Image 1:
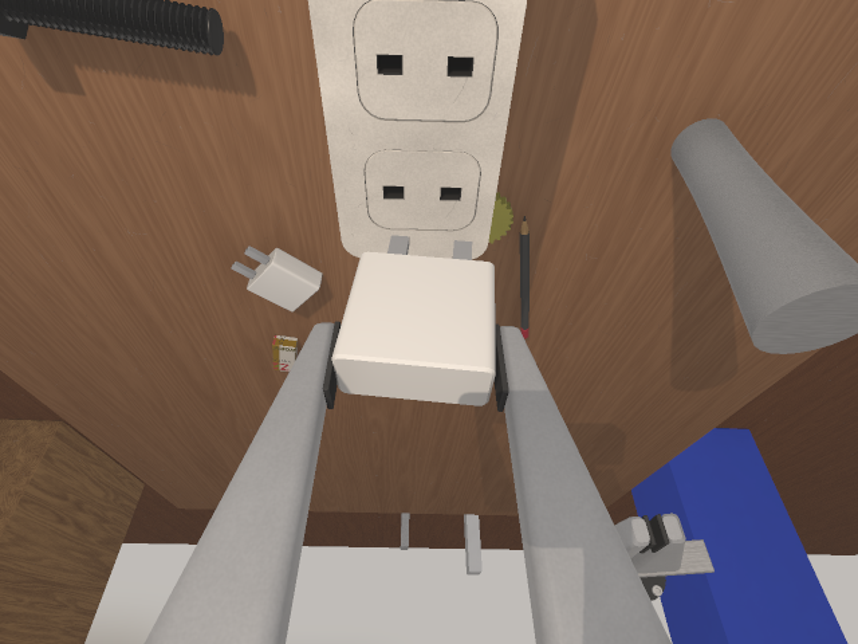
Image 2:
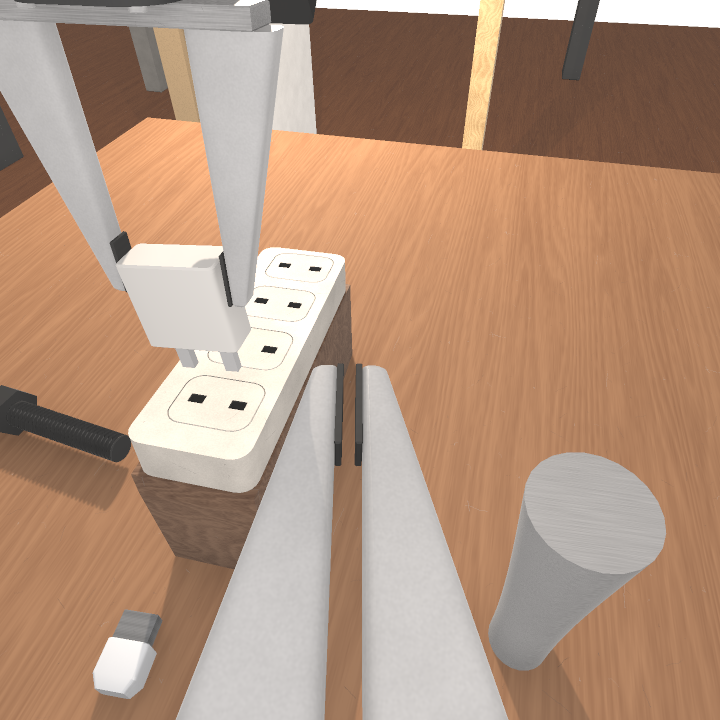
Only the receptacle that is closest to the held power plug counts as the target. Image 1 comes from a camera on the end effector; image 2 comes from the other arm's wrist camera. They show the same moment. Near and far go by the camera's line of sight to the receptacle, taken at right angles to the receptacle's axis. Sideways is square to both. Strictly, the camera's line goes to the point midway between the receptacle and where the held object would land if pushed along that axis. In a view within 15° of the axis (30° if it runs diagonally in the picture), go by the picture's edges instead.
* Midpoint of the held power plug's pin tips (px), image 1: (431, 242)
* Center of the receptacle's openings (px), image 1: (422, 193)
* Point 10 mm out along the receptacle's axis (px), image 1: (422, 208)
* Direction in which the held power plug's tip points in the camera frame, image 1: [0.09, -0.75, 0.65]
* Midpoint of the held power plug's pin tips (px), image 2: (212, 367)
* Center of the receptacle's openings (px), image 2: (217, 401)
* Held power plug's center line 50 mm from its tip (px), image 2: (178, 274)
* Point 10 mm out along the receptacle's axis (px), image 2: (213, 387)
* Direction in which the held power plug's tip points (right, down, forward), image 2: [0.09, 0.76, 0.65]
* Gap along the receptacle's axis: 26.2 mm
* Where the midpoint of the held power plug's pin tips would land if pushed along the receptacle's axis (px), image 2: (221, 406)
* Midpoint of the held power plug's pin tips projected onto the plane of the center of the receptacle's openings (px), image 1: (431, 200)

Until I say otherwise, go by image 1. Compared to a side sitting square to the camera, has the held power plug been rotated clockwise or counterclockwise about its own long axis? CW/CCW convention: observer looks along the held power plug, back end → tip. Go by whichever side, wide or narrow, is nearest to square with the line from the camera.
Counterclockwise

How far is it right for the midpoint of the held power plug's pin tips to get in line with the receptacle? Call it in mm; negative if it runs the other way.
-3.5

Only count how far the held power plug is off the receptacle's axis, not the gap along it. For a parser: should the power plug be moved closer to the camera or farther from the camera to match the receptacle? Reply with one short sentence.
It should be moved closer to the camera.

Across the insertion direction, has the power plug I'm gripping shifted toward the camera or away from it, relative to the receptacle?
It has shifted away from the camera.

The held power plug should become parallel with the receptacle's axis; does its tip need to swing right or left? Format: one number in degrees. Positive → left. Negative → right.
+5

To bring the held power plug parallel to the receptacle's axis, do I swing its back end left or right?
Right

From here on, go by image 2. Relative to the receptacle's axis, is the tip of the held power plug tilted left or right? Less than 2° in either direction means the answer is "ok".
Right
